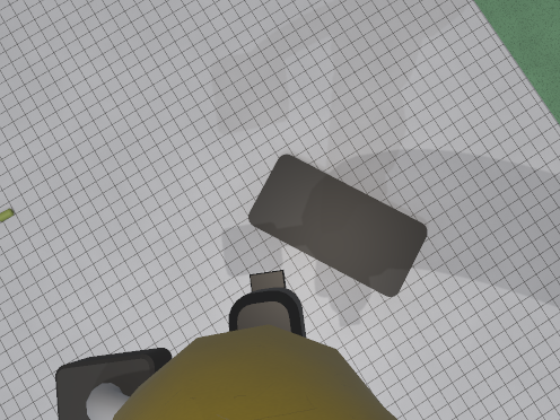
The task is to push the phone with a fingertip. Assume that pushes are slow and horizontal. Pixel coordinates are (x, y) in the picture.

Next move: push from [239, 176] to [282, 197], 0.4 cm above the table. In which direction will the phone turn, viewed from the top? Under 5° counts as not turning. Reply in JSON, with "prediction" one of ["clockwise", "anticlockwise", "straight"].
{"prediction": "straight"}
